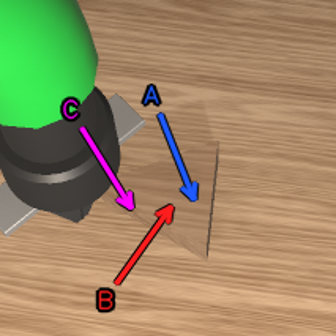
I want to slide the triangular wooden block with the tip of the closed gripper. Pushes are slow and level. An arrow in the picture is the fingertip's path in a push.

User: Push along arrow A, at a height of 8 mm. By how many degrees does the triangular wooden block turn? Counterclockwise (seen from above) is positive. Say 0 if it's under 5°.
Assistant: -21

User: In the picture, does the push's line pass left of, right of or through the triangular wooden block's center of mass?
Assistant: Right of it

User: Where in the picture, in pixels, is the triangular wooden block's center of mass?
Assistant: (174, 197)
